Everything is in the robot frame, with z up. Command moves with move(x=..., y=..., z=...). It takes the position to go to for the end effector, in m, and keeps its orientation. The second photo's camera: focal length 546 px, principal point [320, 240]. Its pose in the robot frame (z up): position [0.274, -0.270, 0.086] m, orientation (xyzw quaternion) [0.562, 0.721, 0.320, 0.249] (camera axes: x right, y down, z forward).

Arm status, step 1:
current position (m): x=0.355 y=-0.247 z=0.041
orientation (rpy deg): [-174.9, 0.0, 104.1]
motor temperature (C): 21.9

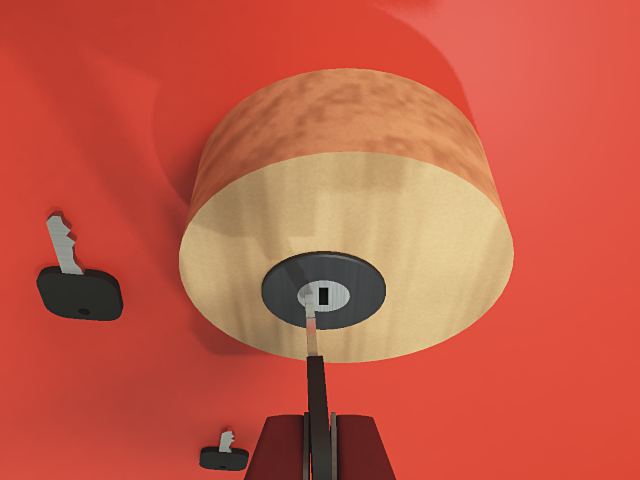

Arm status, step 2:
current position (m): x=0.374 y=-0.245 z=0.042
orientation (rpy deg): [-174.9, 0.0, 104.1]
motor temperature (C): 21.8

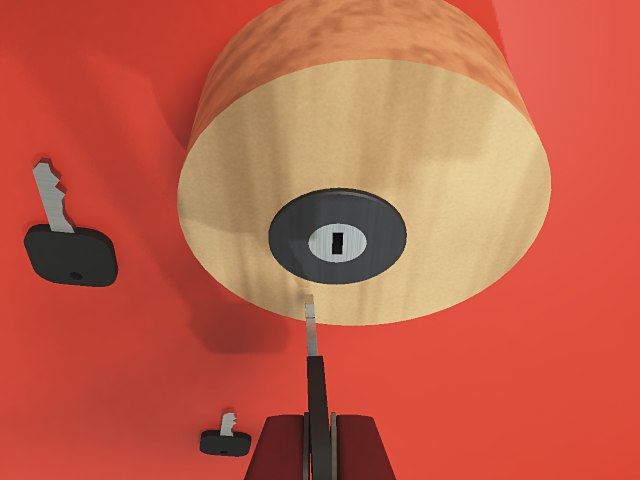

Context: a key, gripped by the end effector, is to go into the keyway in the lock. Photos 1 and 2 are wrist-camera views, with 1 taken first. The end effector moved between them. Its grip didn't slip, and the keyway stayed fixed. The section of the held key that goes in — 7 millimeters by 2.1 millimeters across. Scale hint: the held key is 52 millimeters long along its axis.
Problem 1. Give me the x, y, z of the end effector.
x=0.374 y=-0.245 z=0.042
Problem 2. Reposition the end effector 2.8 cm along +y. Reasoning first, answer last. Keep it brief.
Now at x=0.374 y=-0.245 z=0.042
Move by x=0.000 y=0.028 z=0.000
x: 0.374 + 0.000 = 0.374
y: -0.245 + 0.028 = -0.217
z: 0.042 + 0.000 = 0.042
=> move(x=0.374, y=-0.217, z=0.042)
